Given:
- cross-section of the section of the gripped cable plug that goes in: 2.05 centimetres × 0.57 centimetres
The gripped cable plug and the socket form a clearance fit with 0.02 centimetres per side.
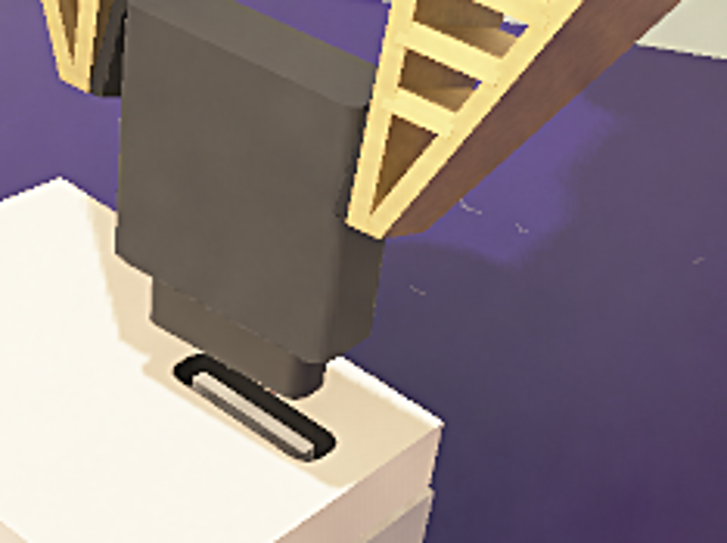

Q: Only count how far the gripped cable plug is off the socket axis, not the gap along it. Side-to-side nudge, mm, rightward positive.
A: 2.5 mm

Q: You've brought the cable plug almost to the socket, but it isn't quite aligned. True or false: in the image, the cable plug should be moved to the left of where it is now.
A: False

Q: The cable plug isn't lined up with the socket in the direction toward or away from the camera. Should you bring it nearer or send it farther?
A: Farther

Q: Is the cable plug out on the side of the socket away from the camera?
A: No

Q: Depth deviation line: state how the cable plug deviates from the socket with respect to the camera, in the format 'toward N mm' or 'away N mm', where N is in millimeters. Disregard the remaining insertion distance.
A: toward 2.8 mm

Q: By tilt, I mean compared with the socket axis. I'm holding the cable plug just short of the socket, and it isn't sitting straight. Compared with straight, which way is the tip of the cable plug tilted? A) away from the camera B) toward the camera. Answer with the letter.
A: B

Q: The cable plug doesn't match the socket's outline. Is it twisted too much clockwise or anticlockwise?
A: anticlockwise

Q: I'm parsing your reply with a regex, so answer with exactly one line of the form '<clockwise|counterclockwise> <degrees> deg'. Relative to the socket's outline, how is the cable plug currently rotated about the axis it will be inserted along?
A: counterclockwise 3.3 deg
